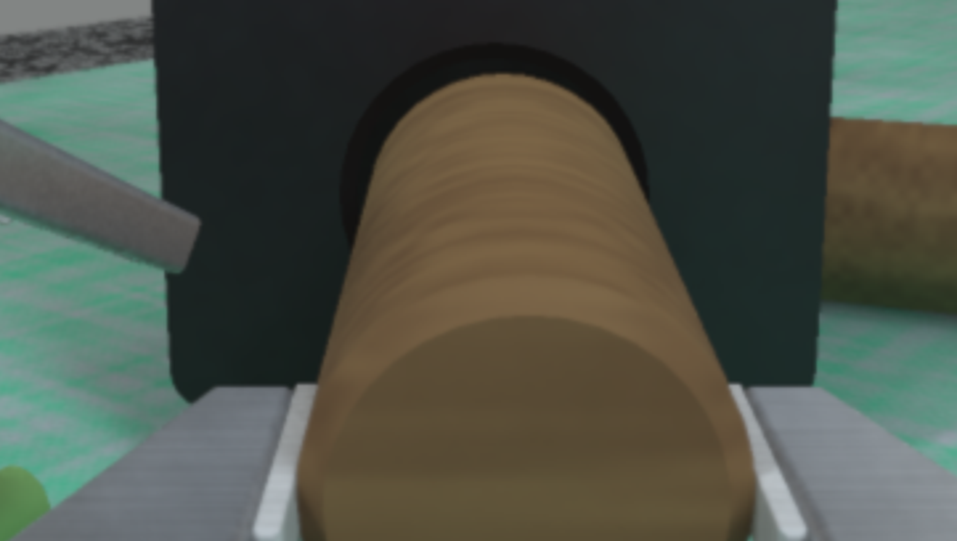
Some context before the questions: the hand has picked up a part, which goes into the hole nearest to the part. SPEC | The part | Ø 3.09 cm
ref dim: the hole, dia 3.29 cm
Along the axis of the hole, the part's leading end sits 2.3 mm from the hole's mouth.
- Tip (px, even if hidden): [501, 201]
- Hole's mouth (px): [494, 196]
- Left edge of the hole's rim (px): [356, 196]
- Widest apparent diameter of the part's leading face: 228 px
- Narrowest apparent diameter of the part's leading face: 220 px
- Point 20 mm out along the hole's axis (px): [497, 241]
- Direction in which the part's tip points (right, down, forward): [0.00, -0.24, 0.97]
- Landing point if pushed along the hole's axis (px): [501, 197]

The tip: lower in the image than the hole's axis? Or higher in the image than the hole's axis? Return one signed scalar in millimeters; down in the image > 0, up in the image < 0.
0

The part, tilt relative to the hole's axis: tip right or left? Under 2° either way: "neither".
neither
